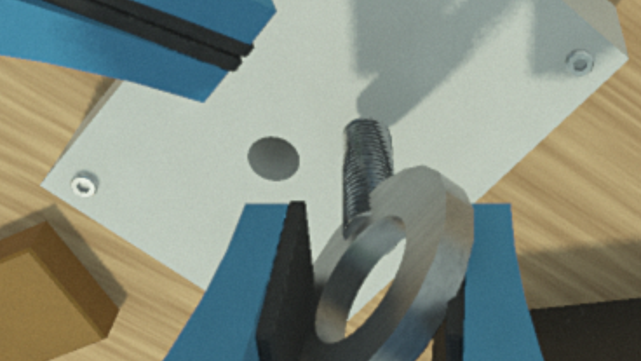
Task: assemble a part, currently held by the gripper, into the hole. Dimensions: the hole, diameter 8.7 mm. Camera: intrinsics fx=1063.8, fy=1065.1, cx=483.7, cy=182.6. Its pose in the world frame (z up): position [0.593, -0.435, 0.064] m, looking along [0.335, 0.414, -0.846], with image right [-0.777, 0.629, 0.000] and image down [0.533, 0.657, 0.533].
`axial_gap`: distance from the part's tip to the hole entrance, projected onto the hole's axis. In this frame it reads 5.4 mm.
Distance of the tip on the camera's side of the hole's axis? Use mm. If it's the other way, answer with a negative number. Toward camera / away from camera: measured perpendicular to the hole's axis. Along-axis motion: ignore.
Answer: 11.7

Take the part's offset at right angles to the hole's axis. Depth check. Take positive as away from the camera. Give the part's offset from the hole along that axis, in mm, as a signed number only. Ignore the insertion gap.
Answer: -11.7

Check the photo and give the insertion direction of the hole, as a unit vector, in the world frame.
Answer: [0.00, 0.00, -1.00]

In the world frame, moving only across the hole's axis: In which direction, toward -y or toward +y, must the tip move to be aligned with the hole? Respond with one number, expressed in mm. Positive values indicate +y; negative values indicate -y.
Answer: -4.6

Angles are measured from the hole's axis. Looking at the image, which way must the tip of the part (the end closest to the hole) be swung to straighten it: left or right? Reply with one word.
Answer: right
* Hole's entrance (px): (273, 159)
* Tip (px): (366, 137)
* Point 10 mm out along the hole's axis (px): (263, 191)
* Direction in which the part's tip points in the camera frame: [-0.12, -0.54, 0.84]
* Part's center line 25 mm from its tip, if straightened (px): (349, 227)
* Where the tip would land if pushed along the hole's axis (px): (369, 120)
